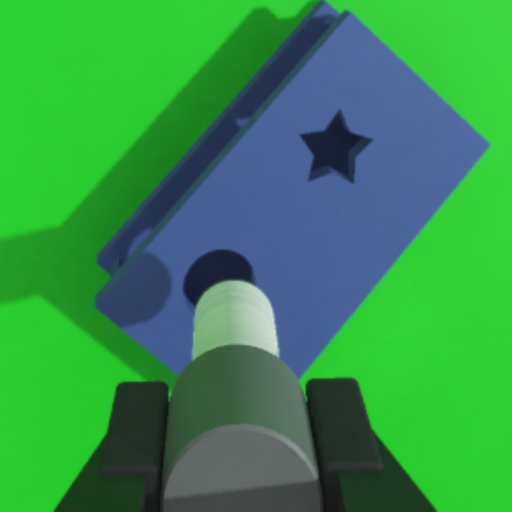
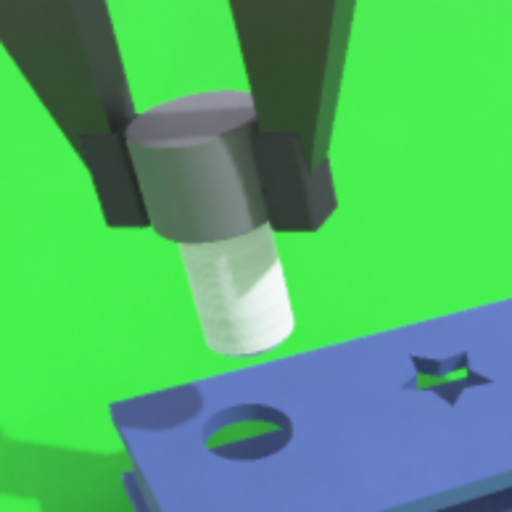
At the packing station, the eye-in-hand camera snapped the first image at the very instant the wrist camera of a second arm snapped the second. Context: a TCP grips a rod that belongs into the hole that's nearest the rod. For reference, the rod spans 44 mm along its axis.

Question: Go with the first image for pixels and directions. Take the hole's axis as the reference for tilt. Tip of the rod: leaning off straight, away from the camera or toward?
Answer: Away

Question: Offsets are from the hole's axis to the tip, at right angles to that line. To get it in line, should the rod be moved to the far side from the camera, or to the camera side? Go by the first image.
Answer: To the far side from the camera, 5.0 mm.

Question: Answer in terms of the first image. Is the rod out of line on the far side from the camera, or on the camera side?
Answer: On the camera side, 5.0 mm.

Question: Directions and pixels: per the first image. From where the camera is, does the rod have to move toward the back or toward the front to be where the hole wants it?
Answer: back

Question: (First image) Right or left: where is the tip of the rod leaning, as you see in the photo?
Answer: right

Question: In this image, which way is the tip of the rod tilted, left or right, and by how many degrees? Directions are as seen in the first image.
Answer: Right, 9 degrees
